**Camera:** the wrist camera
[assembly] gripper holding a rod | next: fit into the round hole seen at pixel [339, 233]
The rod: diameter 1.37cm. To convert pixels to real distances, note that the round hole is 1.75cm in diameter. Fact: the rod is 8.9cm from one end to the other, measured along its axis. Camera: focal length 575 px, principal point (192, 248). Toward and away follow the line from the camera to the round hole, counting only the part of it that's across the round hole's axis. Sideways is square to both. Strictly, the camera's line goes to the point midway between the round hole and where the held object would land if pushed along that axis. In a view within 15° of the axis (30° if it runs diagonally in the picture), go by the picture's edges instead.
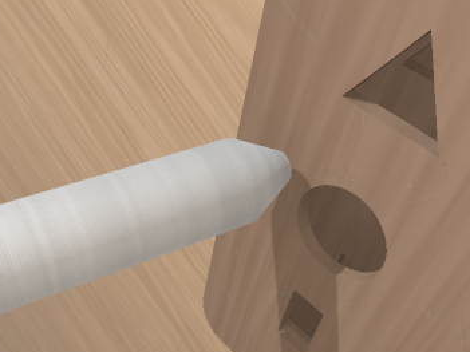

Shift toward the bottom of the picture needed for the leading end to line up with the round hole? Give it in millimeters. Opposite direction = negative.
+14
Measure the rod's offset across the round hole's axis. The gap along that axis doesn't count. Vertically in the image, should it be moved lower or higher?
Lower
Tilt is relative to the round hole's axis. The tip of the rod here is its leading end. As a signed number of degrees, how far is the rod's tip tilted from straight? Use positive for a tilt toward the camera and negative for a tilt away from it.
+7.9°
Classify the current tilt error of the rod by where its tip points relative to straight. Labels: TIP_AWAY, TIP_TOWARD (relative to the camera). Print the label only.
TIP_TOWARD
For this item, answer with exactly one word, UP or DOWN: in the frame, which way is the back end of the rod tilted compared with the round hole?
UP
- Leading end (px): (281, 166)
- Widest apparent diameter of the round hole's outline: 107 px
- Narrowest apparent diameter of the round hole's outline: 74 px
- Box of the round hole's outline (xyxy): [297, 184, 386, 280]
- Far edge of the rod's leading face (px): (274, 173)
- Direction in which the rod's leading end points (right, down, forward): [0.87, -0.32, 0.36]
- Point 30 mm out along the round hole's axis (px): (207, 331)
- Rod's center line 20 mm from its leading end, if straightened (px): (189, 221)
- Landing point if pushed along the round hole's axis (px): (294, 159)
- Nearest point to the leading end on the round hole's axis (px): (327, 242)
